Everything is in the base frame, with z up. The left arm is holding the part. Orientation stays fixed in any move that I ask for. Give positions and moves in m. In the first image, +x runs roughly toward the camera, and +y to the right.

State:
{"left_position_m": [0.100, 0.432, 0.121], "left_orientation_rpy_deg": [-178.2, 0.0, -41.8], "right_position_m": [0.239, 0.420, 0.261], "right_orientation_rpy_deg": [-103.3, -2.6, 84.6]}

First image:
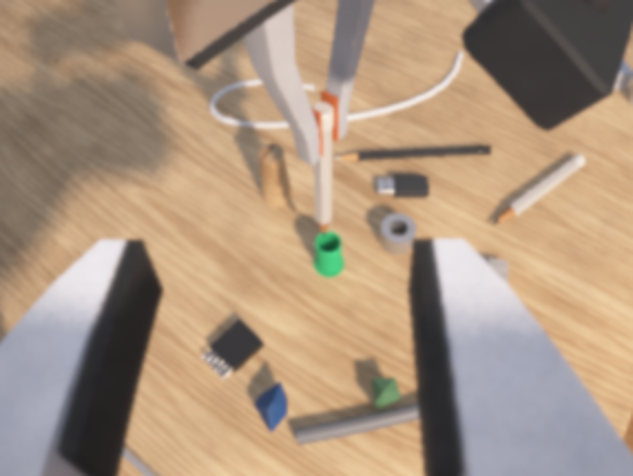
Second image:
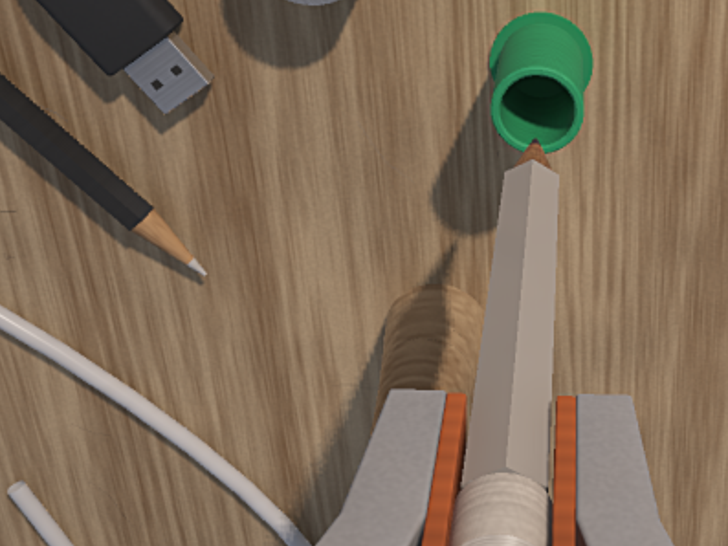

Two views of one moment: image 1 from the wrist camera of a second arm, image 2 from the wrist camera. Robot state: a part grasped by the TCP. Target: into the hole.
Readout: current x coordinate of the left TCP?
0.100
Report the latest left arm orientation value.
[-178.2, 0.0, -41.8]
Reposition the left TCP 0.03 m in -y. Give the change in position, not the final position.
[0.000, -0.030, 0.000]
